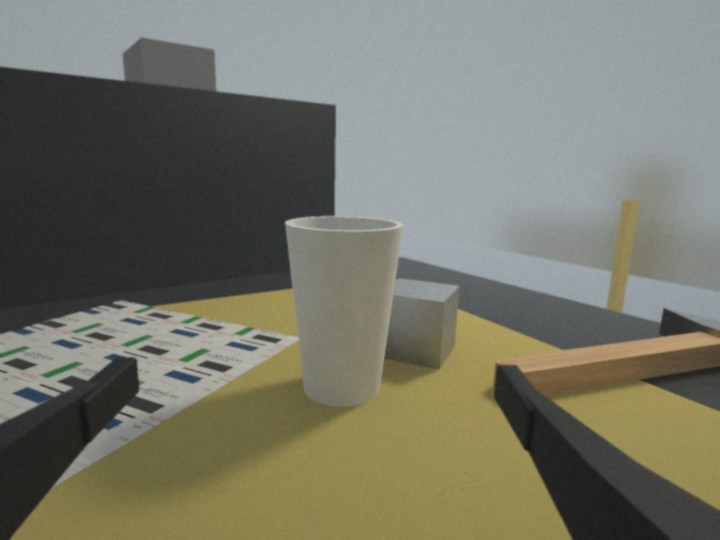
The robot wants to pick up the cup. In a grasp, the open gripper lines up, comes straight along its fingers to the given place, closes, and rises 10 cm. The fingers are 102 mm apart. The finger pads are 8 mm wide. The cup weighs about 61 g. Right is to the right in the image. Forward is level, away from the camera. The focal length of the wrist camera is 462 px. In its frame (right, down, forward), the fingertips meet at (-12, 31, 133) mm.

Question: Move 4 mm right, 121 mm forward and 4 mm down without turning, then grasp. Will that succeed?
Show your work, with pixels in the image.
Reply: Open fingertips: (251, 282) and (439, 286)
Their height above the table: 72 mm
Way in: clear.
The fingers overlap it by 9 mm from their tips.
They only catch its edge, so the first finger pushes it aside.
Answer: No

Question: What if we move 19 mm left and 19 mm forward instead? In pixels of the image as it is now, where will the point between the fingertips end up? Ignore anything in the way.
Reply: (265, 350)

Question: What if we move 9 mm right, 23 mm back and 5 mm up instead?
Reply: (345, 404)
